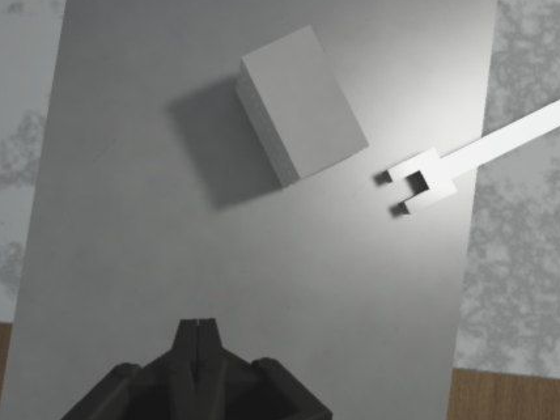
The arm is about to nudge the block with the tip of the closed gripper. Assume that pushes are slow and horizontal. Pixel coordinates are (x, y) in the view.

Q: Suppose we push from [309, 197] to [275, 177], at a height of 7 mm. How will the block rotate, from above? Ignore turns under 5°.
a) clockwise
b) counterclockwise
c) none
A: a
